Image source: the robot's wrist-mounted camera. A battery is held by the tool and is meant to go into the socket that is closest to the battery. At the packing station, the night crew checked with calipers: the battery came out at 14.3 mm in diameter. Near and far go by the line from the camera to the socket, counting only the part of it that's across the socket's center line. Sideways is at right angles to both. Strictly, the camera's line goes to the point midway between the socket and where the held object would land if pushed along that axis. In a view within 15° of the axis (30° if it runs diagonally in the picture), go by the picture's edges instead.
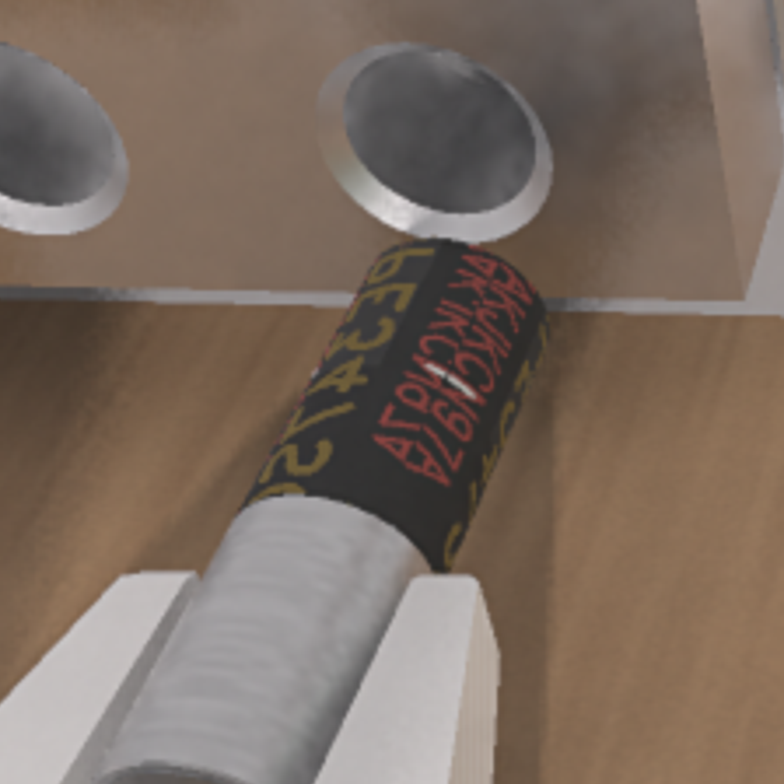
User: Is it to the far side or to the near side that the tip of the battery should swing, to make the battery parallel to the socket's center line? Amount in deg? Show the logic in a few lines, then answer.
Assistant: Tip at (460, 307)
30 mm back along its center line: (320, 594)
If it were straight, that would be at (336, 581)
The difference has a component of 17.8 px to the far side
At about 9.75 px/mm, that's 17.8 / 9.75 = 1.8 mm
Its rear end leans asin(1.8 / 30) = 3° that way, so its tip points to the near side
Answer: far side, 3°
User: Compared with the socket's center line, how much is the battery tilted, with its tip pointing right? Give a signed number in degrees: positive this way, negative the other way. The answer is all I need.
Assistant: +1
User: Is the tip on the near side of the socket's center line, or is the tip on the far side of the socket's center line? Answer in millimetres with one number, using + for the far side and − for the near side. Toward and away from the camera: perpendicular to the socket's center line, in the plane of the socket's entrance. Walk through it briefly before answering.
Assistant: Tip at (460, 307), socket at (434, 146)
Gap along the axis ≈ 12.1 mm
Pushed straight in, it lands at (501, 216)
Its miss has a component of 33.4 px to the far side
Scale that way ≈ 9.64 px/mm
Offset = 33.4 / 9.64 = 3.5 mm
Answer: +3.5
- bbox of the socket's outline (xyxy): [337, 62, 530, 225]
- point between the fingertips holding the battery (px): (317, 604)
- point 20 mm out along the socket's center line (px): (355, 300)
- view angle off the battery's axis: 46°
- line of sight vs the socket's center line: 39°
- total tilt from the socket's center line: 4°
